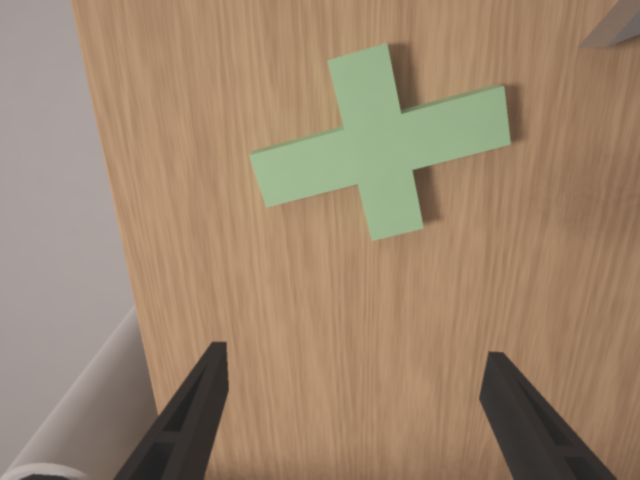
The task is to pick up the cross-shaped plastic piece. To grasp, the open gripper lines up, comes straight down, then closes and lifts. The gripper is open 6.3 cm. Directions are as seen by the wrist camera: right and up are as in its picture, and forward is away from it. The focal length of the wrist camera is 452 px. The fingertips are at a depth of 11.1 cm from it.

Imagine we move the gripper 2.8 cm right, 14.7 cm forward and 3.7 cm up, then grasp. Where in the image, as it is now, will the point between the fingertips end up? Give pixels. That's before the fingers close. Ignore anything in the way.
(384, 231)

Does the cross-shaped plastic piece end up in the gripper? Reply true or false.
true

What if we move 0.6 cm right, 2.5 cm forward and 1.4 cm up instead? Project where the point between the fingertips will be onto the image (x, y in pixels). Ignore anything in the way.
(370, 299)
